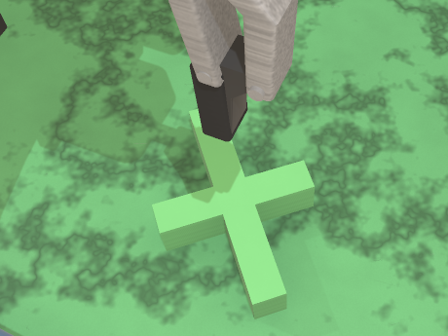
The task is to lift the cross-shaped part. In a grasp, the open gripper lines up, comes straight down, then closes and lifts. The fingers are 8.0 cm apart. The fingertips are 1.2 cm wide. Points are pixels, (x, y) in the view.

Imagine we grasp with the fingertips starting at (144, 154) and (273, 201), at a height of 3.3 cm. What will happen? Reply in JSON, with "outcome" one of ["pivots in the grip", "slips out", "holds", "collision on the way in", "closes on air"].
{"outcome": "closes on air"}
